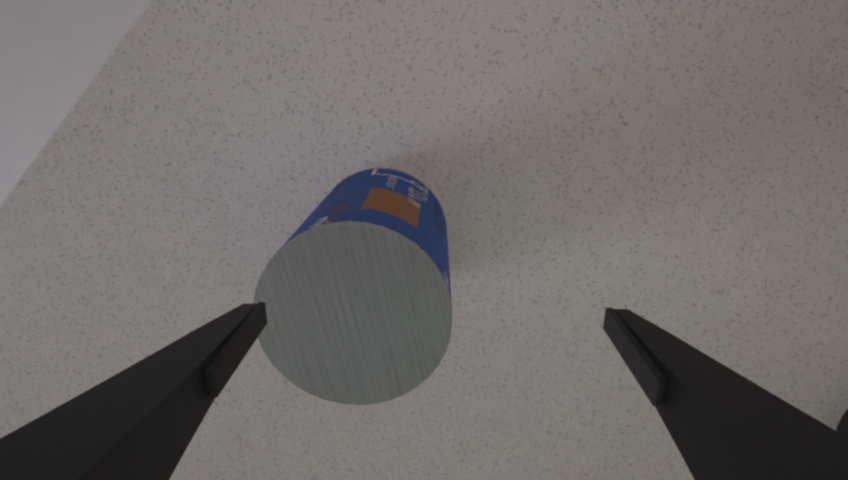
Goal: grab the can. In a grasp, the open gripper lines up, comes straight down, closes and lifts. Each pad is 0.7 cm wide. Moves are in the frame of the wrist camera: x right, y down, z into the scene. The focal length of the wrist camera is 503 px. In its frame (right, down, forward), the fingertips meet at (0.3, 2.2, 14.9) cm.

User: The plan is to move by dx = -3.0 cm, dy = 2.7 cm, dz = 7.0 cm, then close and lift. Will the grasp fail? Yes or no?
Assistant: Yes

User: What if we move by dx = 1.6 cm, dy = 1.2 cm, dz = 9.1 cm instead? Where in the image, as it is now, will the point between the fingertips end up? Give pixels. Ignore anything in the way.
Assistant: (463, 311)

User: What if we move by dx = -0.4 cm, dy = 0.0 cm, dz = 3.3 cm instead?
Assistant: (422, 301)

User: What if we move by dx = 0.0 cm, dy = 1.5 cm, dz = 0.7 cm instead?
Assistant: (433, 358)

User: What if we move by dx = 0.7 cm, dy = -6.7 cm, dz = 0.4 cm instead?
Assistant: (457, 92)

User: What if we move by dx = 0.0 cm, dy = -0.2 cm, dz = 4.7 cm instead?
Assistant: (431, 290)

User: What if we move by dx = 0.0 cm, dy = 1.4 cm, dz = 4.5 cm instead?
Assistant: (431, 334)

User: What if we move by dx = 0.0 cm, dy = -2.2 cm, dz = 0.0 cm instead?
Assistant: (434, 239)
